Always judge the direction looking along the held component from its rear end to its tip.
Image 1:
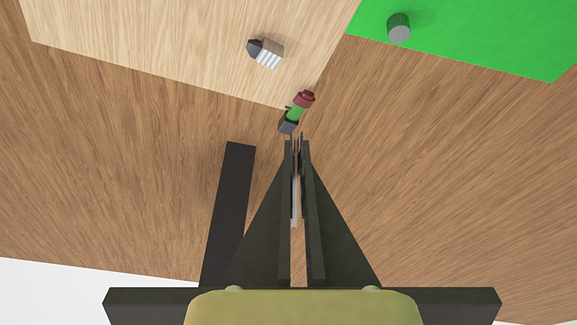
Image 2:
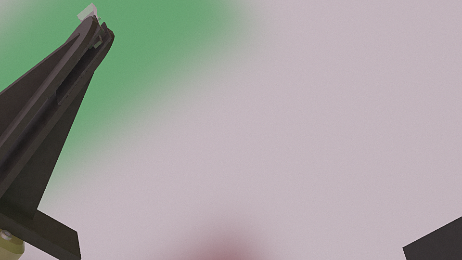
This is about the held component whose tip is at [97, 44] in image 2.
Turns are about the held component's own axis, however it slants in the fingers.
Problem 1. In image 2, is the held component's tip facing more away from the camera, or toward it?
toward
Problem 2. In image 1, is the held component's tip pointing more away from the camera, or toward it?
toward
